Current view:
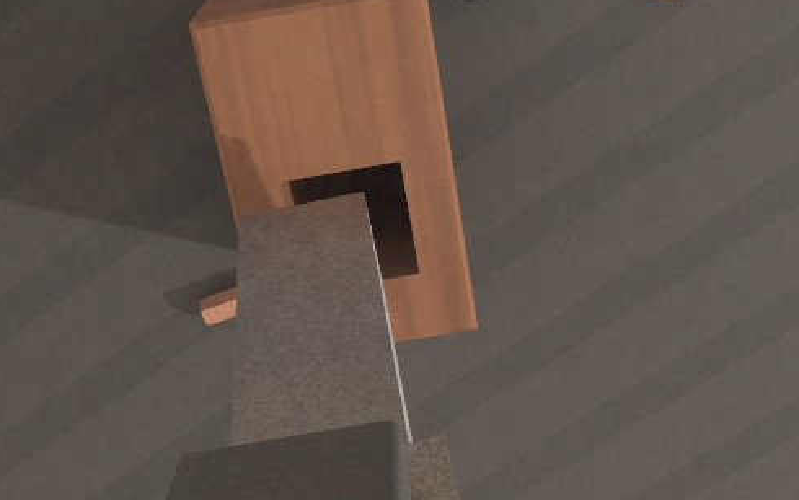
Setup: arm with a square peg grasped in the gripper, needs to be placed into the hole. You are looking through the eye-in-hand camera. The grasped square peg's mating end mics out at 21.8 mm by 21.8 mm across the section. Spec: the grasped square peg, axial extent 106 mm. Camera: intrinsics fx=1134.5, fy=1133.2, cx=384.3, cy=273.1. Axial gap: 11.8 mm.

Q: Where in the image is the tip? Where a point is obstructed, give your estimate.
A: (314, 258)
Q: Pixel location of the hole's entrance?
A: (350, 228)
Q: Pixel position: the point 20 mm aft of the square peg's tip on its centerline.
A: (319, 317)
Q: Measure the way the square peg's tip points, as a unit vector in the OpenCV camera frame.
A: [-0.09, -0.49, 0.86]
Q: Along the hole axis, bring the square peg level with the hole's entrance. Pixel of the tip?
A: (316, 234)
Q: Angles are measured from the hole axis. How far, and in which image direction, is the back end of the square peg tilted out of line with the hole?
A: 4° to the right
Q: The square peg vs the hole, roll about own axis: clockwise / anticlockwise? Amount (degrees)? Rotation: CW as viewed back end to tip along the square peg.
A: 1° anticlockwise
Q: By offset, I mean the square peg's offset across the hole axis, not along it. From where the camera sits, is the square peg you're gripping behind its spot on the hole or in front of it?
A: Behind
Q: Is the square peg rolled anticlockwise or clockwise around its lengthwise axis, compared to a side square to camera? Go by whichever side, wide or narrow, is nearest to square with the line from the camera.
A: Anticlockwise
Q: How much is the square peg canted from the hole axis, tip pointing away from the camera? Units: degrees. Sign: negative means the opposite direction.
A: -7
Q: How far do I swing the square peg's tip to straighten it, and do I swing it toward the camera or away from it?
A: 7°, away from the camera
